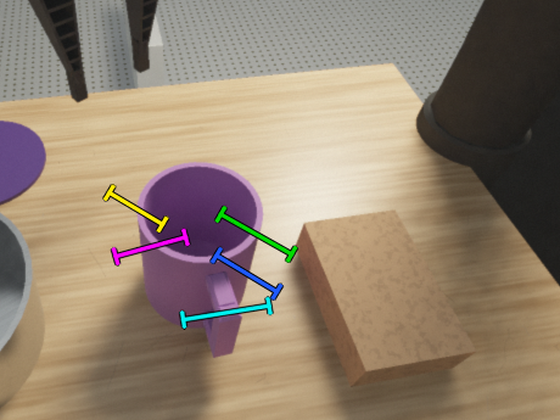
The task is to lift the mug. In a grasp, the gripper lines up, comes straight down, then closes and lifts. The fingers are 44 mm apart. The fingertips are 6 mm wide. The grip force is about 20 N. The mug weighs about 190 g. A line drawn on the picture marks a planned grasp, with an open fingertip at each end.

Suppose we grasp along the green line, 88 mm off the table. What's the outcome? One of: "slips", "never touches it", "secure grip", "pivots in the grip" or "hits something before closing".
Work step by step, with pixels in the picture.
Open fingertips: (220, 214) and (291, 254)
Way in: clear.
Between the pads: nothing. They close 3 mm short of it.
Answer: never touches it
